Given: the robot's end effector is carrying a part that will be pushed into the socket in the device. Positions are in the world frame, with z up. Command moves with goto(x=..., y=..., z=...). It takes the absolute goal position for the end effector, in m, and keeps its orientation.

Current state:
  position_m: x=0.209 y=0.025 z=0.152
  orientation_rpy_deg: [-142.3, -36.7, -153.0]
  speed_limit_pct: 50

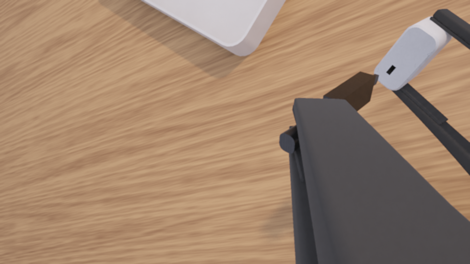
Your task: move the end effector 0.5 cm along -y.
goto(x=0.209, y=0.020, z=0.152)
